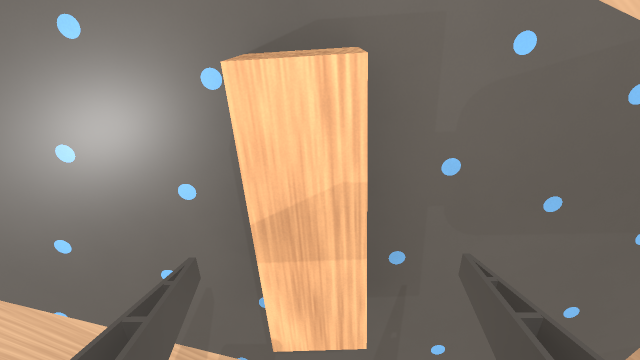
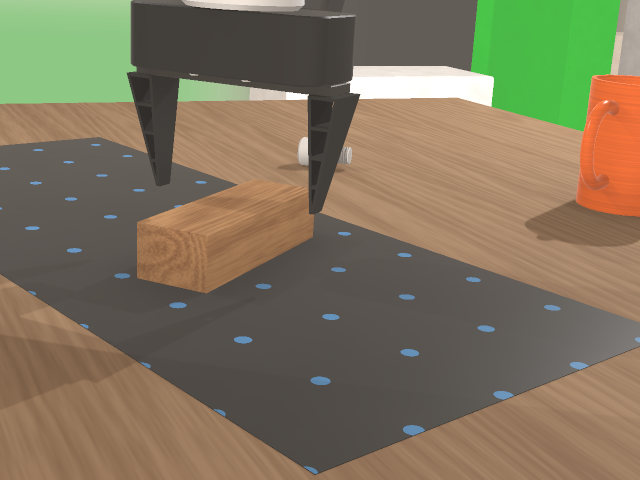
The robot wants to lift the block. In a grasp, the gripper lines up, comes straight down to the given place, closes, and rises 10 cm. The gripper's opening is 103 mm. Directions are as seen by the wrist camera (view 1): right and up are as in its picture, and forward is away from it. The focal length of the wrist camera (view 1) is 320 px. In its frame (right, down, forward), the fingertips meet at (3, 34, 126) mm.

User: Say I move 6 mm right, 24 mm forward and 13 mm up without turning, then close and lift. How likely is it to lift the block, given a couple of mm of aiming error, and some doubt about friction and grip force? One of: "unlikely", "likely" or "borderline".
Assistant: likely

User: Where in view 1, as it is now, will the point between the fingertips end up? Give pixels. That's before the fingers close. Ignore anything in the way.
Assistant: (339, 223)
